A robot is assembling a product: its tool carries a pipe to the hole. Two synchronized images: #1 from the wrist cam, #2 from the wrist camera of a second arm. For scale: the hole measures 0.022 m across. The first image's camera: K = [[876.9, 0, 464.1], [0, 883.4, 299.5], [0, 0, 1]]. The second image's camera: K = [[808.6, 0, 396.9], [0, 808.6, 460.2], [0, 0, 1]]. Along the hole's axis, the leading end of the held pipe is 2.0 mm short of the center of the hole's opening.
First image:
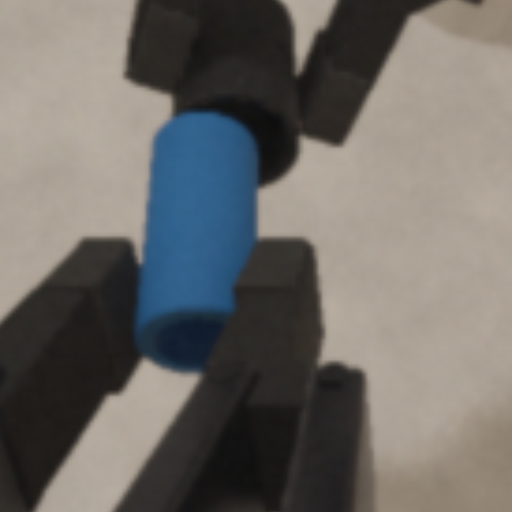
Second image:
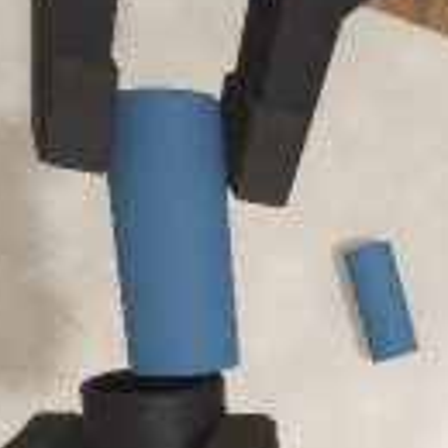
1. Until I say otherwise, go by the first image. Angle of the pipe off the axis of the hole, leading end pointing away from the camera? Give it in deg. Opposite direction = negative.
-3
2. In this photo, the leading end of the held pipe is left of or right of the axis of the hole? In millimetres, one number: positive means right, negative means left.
-6.3
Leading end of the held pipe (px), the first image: [205, 152]
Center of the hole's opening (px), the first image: [236, 144]
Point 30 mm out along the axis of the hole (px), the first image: [234, 246]
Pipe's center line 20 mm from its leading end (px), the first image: [202, 222]
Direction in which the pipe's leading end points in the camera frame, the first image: [-0.15, -0.79, 0.60]
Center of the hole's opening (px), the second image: [153, 379]
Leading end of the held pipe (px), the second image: [185, 366]
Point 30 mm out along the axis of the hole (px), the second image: [136, 220]
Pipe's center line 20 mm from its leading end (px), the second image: [175, 263]
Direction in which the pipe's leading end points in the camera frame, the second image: [0.02, 0.96, 0.27]
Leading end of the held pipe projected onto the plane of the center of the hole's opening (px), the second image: [186, 376]
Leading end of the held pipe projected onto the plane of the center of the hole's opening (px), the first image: [205, 145]
